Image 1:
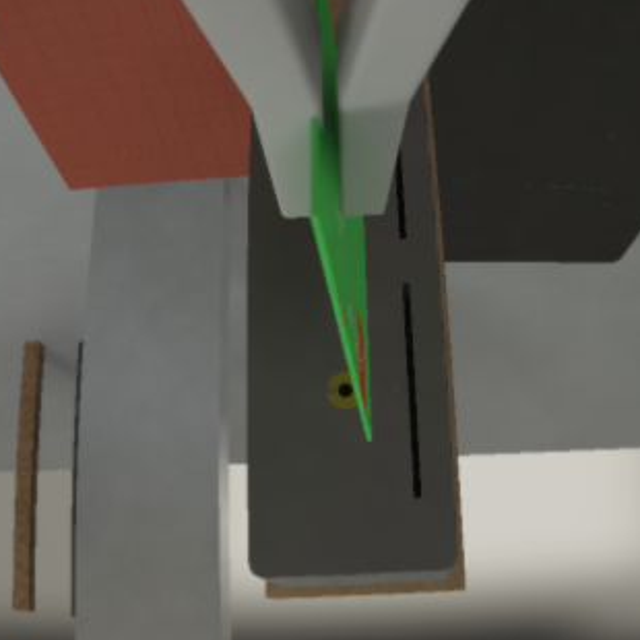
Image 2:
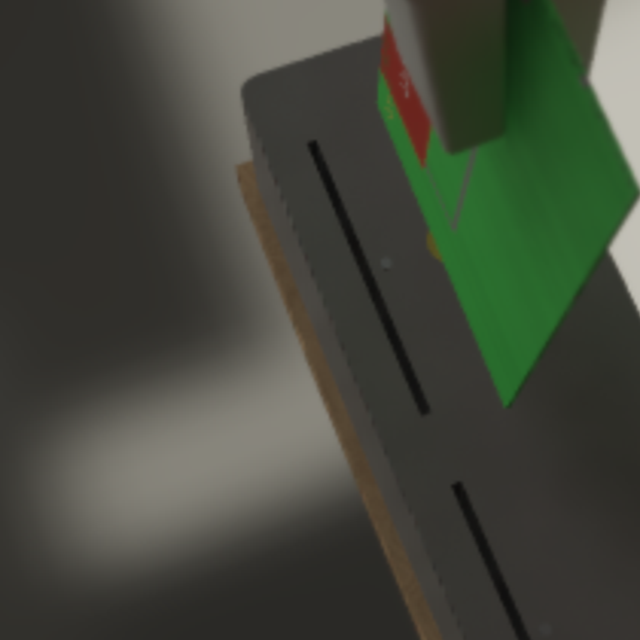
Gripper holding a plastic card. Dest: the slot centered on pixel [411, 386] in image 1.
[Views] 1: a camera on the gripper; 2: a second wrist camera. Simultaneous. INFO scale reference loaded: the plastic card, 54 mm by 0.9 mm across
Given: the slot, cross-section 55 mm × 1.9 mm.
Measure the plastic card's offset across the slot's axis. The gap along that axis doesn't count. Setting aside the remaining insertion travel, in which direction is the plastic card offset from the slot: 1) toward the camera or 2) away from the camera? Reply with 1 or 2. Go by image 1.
2
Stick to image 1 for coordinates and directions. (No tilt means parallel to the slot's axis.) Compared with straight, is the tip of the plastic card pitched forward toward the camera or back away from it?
The tip is pitched forward toward the camera.
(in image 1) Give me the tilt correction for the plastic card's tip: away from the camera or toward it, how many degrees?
Away from the camera, 5.7°
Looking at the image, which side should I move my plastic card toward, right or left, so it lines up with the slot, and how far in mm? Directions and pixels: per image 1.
Right, 8 mm
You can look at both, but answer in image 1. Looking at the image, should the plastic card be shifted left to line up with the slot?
No
